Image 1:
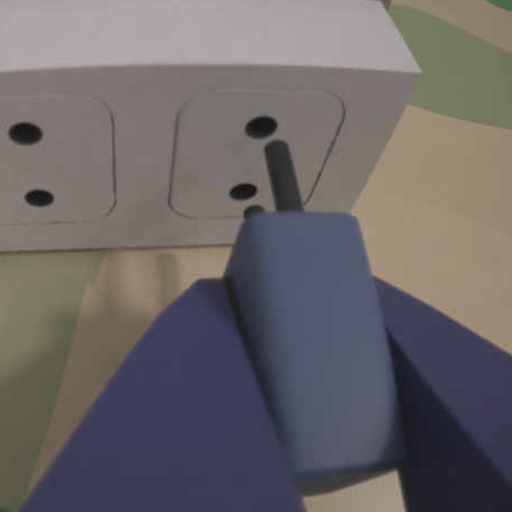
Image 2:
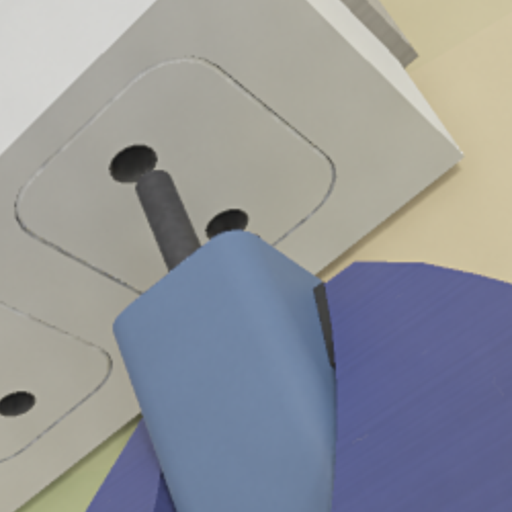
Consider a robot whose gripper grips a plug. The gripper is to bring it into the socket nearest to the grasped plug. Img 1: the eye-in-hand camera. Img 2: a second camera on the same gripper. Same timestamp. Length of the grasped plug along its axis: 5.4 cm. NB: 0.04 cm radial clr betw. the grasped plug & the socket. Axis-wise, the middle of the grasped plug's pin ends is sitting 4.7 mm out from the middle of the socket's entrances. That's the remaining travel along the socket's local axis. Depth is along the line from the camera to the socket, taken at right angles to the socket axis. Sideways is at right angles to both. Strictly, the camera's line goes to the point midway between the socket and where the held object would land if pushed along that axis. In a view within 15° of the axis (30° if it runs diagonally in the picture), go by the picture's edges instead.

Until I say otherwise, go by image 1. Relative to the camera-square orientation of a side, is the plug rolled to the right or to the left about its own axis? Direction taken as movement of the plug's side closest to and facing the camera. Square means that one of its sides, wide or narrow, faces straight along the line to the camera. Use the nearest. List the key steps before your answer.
Across its tip, its midline runs from x=253, y=179 to x=274, y=180
Square to the camera, that would run from x=252, y=182 to x=275, y=177
So it's rolled about 19° to the right
So: Right
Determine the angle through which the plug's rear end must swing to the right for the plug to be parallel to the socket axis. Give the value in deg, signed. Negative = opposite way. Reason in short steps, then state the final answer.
Tip at x=264, y=180
50 mm back along its center line: x=305, y=460
If it were straight, that would be at x=312, y=459
The difference has a component of 7.5 px to the left
At about 6.82 px/mm, that's 7.5 / 6.82 = 1.1 mm
Its rear end leans asin(1.1 / 50) = 1° that way, so its tip points to the right
So: 1
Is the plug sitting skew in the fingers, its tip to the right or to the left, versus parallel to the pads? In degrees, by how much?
0°
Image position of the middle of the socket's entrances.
x=251, y=162
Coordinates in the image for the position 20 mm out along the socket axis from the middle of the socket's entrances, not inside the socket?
x=271, y=254
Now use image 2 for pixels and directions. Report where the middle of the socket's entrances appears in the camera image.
x=182, y=196
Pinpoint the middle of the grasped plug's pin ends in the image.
x=200, y=213
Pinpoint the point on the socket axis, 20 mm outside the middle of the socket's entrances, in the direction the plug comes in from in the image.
x=238, y=315
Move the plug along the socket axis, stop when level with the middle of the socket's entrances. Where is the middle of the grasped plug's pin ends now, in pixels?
x=188, y=187
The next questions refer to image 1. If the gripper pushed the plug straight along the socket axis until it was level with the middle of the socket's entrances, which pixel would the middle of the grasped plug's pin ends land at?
x=259, y=160
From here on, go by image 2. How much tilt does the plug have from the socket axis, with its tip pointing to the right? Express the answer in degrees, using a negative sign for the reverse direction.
1
